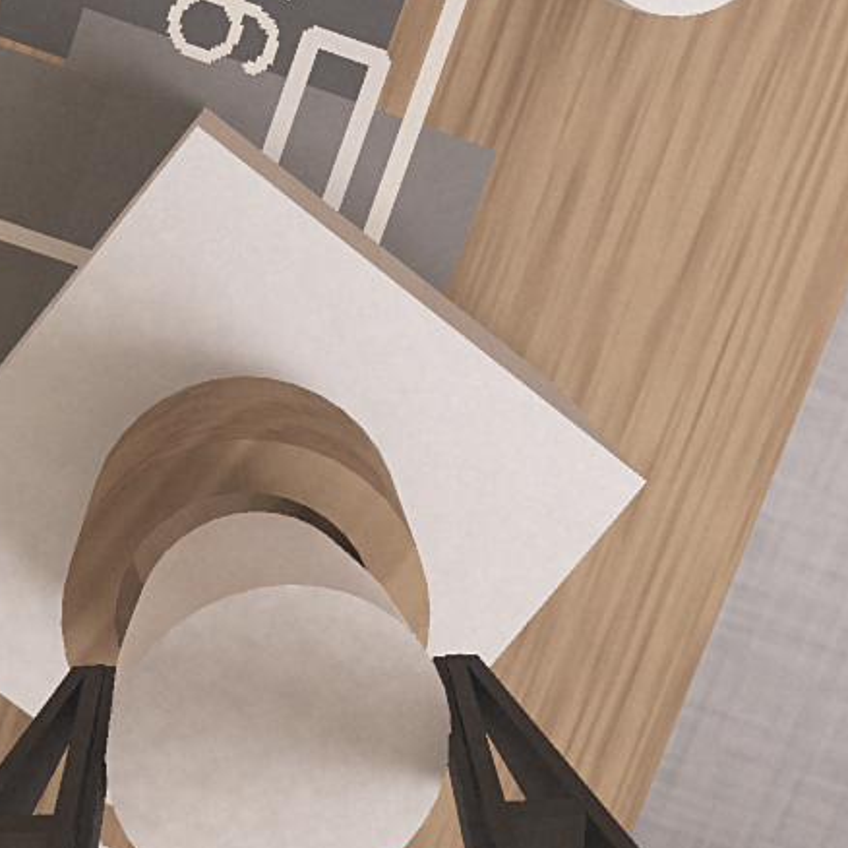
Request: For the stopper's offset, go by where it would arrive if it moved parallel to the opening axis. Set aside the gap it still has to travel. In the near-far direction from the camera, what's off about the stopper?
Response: It's too near the camera.
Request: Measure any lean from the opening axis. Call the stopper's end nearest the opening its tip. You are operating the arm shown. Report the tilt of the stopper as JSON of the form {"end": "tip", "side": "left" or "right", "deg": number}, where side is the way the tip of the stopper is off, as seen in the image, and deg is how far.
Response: {"end": "tip", "side": "left", "deg": 6}
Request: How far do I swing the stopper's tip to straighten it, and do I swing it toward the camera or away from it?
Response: 2°, away from the camera
